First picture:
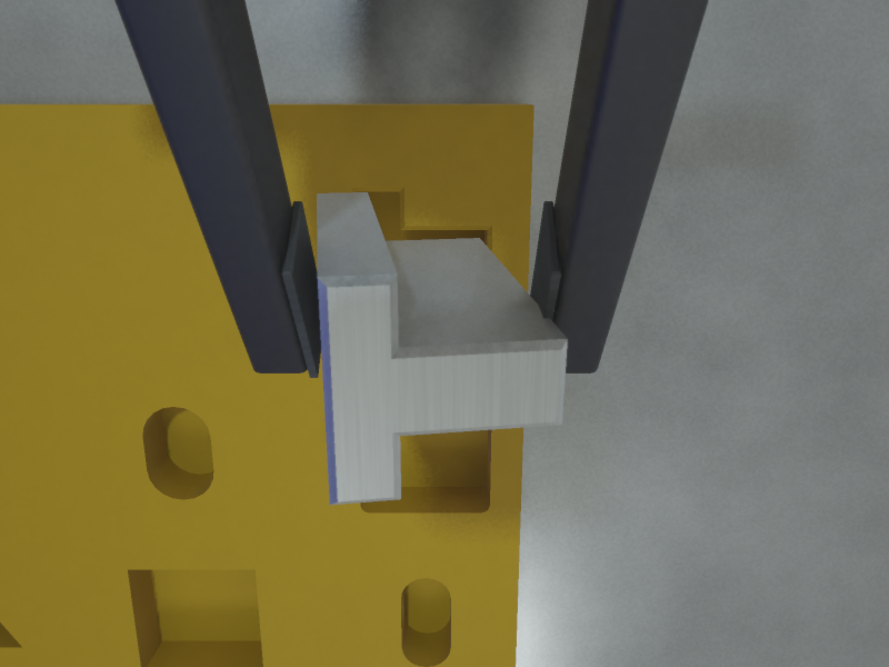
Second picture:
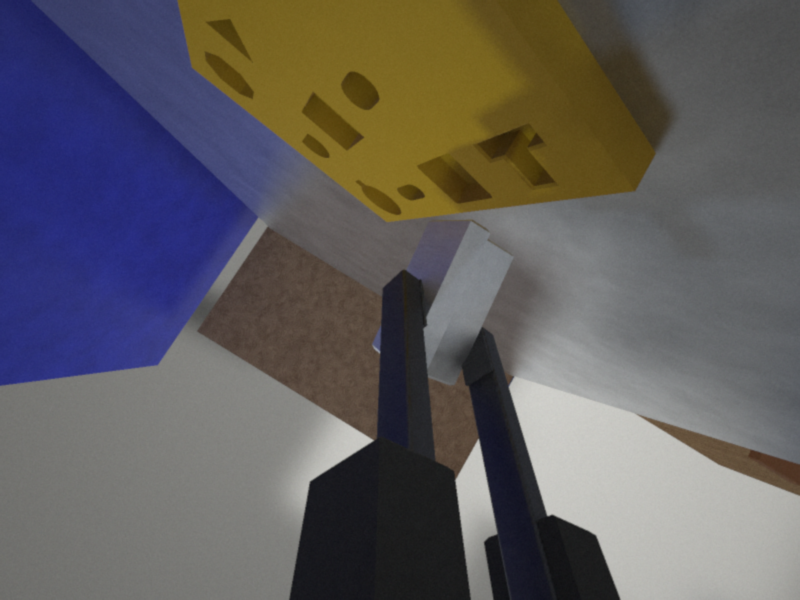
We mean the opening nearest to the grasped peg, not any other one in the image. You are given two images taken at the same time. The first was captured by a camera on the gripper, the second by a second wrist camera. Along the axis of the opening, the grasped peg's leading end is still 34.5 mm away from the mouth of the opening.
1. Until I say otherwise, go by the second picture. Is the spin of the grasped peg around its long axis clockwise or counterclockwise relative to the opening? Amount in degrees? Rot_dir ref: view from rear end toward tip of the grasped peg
0.0°
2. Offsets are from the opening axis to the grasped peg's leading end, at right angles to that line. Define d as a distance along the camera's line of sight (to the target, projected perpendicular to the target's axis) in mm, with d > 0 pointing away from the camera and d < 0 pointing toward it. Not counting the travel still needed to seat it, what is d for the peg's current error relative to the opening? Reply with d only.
-5.6
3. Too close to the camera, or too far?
Too close.
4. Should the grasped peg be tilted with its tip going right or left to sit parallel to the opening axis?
right
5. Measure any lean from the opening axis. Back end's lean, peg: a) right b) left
a
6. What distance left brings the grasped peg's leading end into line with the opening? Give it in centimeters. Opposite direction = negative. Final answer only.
0.01
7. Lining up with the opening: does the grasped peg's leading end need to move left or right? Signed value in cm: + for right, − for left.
-0.01
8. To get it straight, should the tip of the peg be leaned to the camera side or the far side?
Lean it 7.1° to the far side.
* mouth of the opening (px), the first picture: (423, 256)
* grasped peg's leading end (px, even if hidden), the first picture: (400, 269)
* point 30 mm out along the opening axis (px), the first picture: (418, 291)
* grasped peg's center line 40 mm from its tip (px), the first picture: (435, 359)
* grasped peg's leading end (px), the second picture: (478, 236)
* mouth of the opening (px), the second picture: (522, 162)
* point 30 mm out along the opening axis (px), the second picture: (481, 231)
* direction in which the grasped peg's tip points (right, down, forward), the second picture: [0.42, -0.91, -0.01]
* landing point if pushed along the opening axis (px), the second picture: (527, 154)
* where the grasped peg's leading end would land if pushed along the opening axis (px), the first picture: (409, 233)
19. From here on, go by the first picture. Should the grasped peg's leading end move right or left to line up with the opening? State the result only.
right
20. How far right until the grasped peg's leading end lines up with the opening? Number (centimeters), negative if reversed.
0.28
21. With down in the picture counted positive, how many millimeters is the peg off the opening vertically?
-4.9 mm
